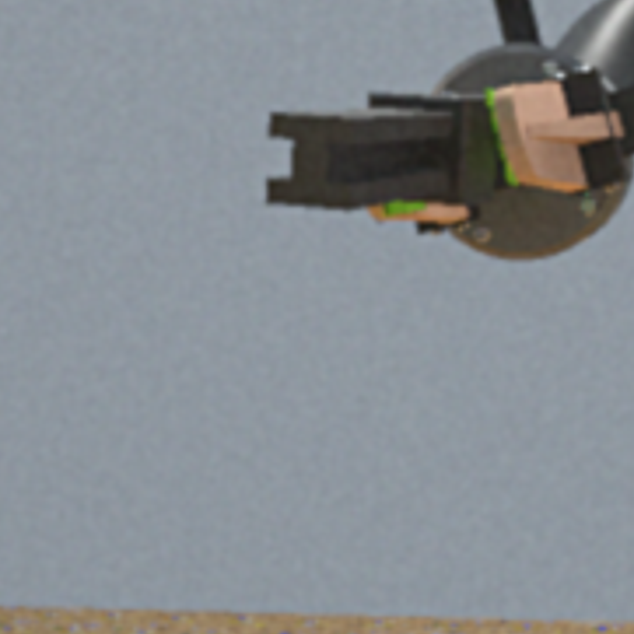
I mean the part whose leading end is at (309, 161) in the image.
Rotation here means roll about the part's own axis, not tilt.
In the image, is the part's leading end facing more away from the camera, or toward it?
Toward
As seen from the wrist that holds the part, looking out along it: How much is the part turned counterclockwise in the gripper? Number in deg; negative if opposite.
19
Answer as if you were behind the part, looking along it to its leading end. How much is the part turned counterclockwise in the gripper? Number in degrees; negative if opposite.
19
